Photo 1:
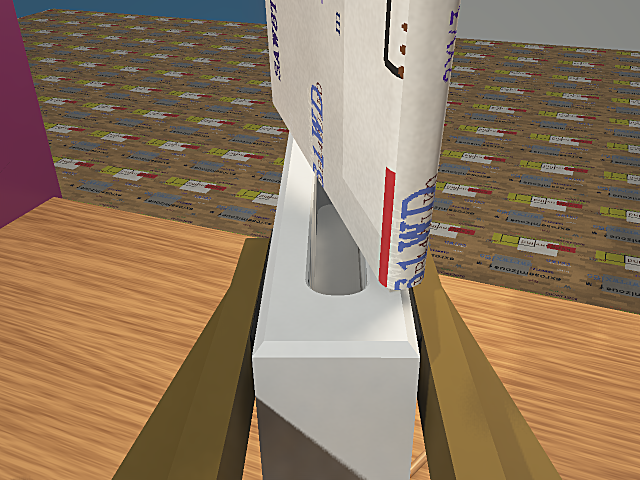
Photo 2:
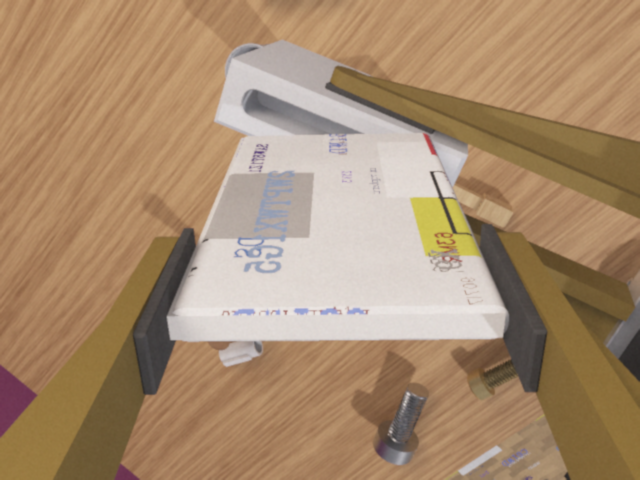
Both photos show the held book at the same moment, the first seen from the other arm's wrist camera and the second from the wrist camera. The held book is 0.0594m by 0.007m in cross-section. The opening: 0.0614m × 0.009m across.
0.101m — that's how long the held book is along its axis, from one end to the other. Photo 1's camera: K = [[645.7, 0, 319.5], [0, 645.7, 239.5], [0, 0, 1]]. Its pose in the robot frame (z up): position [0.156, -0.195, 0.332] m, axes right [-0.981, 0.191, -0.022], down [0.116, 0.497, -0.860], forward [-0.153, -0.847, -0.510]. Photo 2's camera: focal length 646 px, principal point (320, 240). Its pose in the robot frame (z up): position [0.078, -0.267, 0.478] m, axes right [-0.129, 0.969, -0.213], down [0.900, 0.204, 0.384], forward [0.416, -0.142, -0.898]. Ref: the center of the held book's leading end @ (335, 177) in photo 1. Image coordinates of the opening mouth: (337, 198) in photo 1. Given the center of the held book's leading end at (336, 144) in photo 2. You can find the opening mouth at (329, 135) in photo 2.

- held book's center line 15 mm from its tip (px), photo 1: (336, 103)
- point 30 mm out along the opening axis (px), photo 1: (337, 34)
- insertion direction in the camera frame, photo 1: [0.01, 0.86, 0.51]
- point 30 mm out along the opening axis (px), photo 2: (308, 160)
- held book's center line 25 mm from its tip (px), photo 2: (336, 172)
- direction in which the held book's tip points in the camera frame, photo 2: [0.02, -0.45, 0.89]
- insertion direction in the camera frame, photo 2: [0.21, -0.38, 0.90]
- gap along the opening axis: 6 mm
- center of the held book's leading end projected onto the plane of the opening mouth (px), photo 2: (339, 140)
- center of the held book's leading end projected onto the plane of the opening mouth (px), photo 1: (335, 206)

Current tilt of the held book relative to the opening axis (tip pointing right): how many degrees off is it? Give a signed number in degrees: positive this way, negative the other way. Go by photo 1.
0

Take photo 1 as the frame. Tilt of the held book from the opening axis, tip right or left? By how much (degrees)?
0 deg

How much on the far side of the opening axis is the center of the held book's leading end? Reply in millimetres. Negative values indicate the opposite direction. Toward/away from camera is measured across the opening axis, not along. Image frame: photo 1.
-3

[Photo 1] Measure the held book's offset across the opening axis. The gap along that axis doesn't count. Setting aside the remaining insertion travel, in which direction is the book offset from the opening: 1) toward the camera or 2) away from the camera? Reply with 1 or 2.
1

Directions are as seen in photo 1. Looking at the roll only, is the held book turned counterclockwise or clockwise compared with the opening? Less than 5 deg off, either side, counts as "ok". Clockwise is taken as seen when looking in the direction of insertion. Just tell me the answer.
counterclockwise

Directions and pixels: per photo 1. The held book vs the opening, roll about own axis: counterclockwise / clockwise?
counterclockwise

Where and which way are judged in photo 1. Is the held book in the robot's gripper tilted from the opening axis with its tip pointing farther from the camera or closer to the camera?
farther

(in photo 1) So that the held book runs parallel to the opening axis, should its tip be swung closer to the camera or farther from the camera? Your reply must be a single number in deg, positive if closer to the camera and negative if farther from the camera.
12

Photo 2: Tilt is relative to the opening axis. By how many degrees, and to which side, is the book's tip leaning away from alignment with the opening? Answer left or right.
11 degrees, left

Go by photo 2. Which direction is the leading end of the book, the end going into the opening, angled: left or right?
left

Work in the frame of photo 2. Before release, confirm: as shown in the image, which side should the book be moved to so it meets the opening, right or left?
Left

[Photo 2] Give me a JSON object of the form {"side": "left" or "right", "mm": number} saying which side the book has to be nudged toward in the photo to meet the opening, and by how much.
{"side": "left", "mm": 3}
